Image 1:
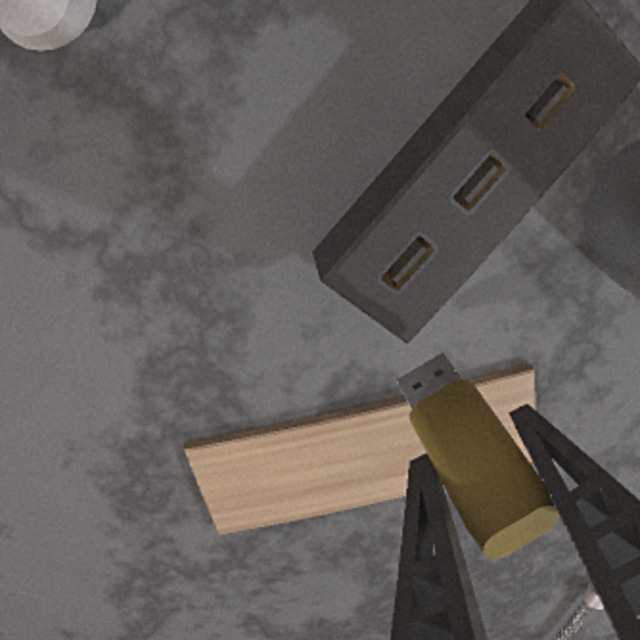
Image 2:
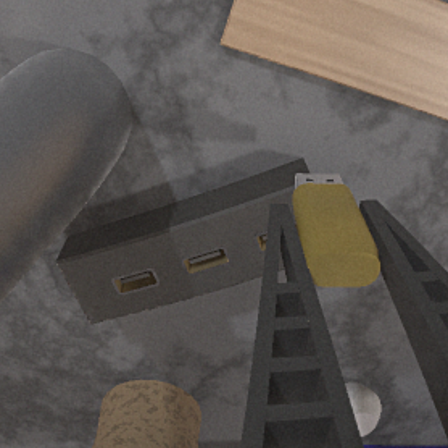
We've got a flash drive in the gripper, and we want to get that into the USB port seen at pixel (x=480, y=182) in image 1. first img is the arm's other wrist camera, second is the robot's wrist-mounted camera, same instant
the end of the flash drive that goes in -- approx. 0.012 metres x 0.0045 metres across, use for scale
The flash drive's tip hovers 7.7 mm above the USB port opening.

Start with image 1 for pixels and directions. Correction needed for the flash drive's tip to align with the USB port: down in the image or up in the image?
Up
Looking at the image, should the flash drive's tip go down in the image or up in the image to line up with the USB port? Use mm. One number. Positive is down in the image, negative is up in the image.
-40.3
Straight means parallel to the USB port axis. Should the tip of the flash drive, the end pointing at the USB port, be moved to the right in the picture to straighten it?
Yes
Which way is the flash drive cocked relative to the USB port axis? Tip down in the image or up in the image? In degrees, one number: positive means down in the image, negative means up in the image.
-1
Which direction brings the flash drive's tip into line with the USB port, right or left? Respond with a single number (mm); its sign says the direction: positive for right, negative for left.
11.7
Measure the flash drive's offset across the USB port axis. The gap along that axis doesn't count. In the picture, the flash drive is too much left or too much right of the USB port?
Too much left
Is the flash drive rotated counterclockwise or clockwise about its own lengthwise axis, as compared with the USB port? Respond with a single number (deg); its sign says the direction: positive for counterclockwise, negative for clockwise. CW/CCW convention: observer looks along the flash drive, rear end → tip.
-22
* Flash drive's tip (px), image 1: x=423, y=372
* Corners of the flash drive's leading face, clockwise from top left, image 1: x=395, y=379, x=443, y=351, x=450, y=365, x=403, y=393
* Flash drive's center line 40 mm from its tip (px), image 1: x=498, y=494
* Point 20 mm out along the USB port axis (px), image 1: x=516, y=211
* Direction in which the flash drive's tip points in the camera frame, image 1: [-0.19, -0.40, 0.90]
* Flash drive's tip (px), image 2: x=316, y=181
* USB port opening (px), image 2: x=205, y=261
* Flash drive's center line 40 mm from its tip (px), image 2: x=337, y=247
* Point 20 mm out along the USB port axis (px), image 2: x=204, y=299
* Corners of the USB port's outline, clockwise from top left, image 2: x=183, y=260, x=222, y=248, x=228, y=261, x=189, y=274
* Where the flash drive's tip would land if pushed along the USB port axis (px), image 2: x=312, y=170
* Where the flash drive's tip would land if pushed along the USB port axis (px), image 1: x=414, y=355
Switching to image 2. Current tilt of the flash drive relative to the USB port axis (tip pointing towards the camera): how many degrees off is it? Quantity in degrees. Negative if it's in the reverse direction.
-4
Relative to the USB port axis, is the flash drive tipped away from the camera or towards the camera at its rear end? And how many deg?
Towards, 4°
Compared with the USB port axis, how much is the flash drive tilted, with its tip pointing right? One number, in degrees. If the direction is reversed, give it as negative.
3
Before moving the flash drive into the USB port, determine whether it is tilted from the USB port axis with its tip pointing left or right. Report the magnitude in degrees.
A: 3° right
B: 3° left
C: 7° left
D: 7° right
A
